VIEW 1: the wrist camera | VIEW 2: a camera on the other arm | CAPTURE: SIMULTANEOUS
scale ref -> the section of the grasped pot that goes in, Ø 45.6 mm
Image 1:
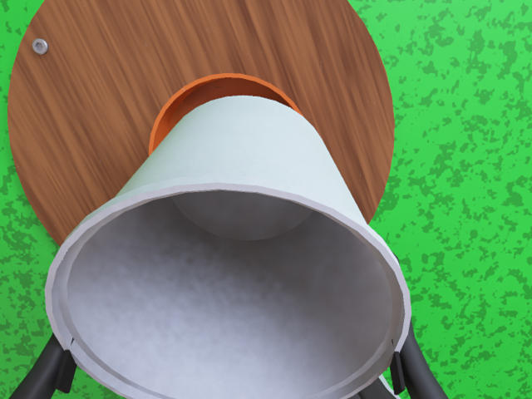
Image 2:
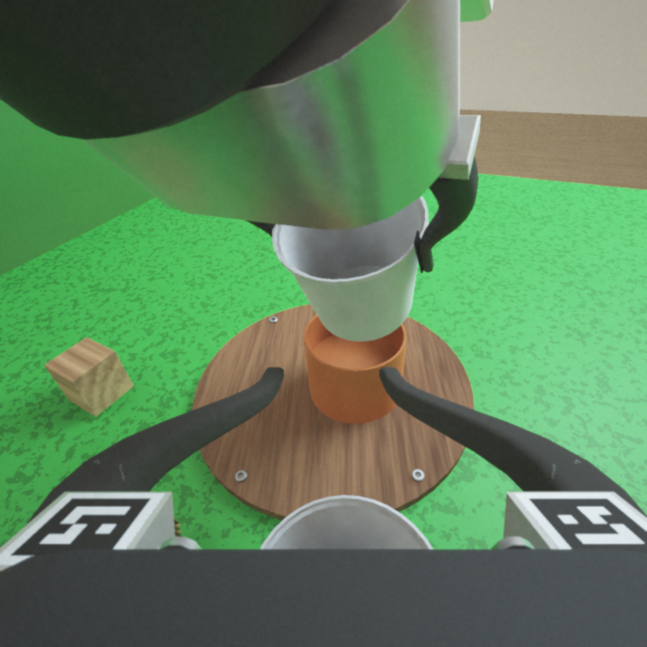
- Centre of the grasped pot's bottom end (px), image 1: x=245, y=176
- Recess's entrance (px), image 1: x=231, y=159
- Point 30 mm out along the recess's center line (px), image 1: x=223, y=181
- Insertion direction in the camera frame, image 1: [-0.02, -0.28, 0.96]
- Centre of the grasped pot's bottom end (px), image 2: x=363, y=301
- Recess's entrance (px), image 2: x=354, y=333
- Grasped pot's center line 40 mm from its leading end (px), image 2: x=351, y=240
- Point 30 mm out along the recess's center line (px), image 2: x=353, y=285
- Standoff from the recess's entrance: 0.0227 m
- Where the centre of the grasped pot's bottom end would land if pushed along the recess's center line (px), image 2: x=363, y=336
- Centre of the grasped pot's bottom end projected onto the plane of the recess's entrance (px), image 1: x=247, y=160

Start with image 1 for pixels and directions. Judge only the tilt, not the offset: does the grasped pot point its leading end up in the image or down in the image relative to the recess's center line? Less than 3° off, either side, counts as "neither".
Up

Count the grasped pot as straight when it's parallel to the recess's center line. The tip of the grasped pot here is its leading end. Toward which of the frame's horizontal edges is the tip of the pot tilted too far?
Toward the top edge

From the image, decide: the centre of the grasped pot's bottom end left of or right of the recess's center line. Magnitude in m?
Right, 0.0053 m

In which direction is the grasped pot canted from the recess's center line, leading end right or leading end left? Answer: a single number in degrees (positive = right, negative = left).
1

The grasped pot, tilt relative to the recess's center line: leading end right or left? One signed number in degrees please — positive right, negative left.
1
